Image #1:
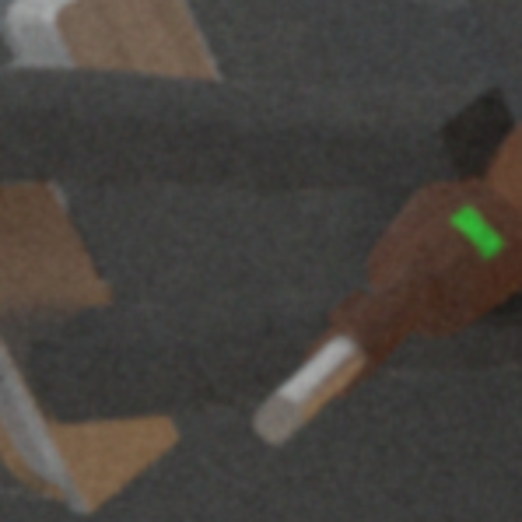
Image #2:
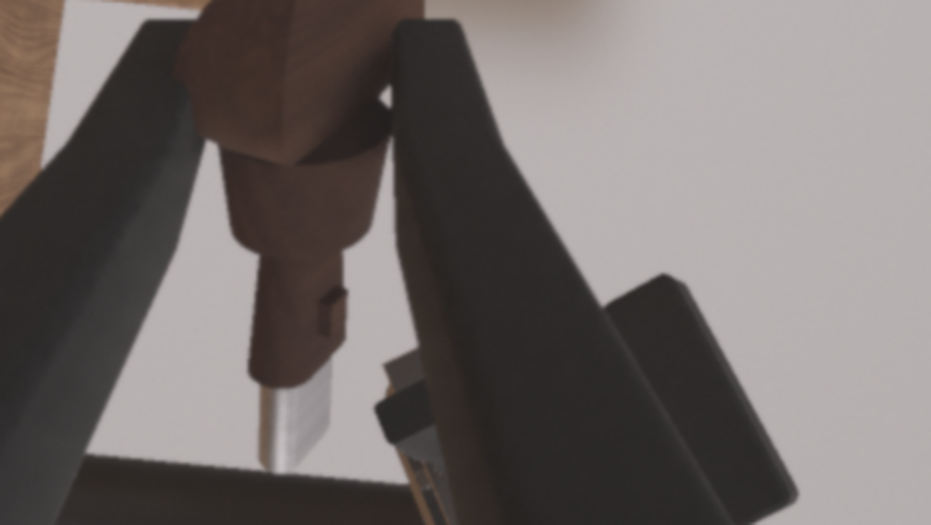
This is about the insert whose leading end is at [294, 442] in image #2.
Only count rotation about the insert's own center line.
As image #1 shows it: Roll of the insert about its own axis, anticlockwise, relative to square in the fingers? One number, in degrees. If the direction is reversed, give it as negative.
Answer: 27.3
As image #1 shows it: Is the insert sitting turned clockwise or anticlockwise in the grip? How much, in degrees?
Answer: 27.3° anticlockwise
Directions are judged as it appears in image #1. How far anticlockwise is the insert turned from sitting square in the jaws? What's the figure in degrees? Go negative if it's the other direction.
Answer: 27.3
